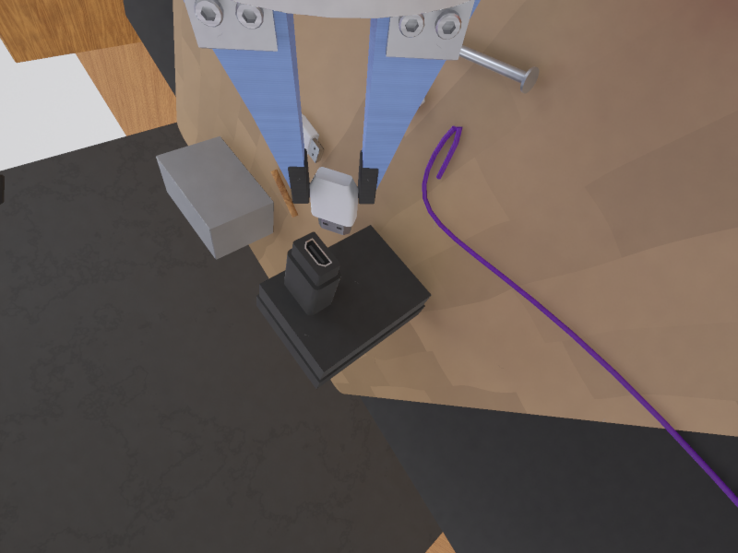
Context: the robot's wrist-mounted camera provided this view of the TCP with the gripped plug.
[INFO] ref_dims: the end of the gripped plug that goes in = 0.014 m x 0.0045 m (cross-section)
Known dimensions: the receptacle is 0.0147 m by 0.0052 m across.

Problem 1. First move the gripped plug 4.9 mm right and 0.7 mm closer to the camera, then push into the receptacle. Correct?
No. That move goes the wrong way. Swing the gripped plug's rear end 9° right and 2° farther from the camera, pivoting on its tip. Twist it 32° clockwise, as seen from its rear end. Shift the gripped plug 4.9 mm left and 0.7 mm closer to the camera. Then guide it straight in.
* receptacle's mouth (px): (316, 253)
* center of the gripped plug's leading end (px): (334, 228)
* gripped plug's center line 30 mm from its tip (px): (333, 179)
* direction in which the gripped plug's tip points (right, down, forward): [-0.09, 0.47, 0.88]
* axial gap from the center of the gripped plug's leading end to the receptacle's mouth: 21.6 mm
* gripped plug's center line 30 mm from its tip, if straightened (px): (347, 179)
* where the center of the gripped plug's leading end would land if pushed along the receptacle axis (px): (327, 254)
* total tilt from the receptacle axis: 9°
